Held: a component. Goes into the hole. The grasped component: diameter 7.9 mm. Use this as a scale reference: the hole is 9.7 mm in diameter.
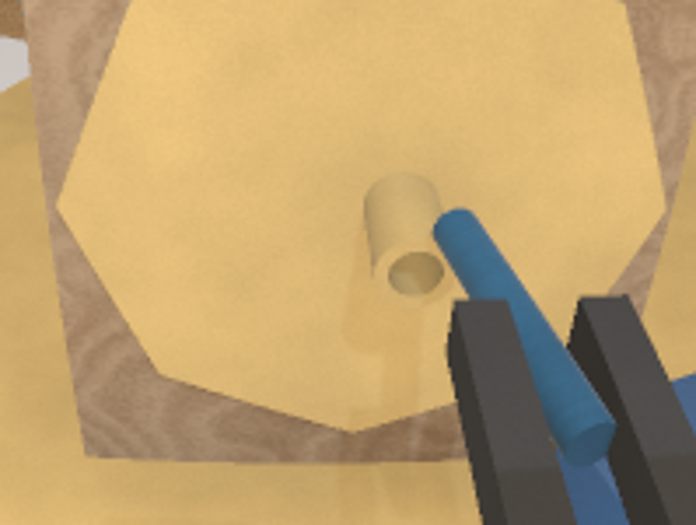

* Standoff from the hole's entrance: 2 mm

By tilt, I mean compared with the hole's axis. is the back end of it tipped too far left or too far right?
right

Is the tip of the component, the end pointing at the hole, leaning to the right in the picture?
No
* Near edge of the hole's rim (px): [410, 252]
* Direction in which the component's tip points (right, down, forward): [-0.20, -0.44, 0.87]
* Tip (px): [455, 228]
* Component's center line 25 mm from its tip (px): [515, 322]
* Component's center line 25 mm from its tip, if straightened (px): [483, 325]
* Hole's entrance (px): [416, 274]

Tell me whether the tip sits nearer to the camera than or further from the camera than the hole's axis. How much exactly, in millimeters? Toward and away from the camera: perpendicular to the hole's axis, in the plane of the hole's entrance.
9 mm nearer
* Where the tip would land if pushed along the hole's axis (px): [453, 222]

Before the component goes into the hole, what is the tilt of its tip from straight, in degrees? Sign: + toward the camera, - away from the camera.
+3.5°
